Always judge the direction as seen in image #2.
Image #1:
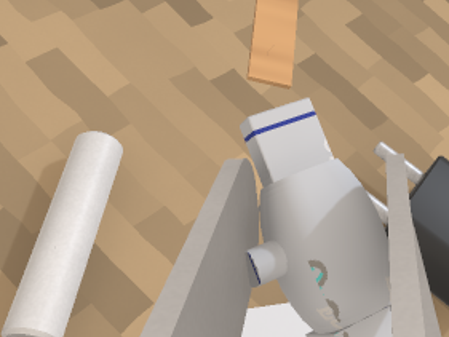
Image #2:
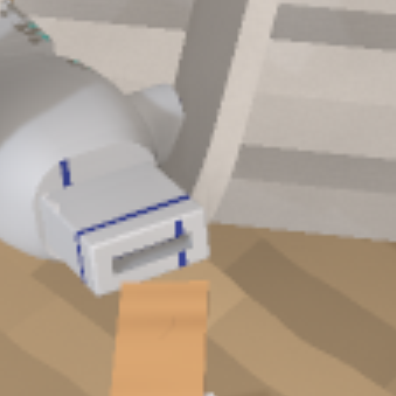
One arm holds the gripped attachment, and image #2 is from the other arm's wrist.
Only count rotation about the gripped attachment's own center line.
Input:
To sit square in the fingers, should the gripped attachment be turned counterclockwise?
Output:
No
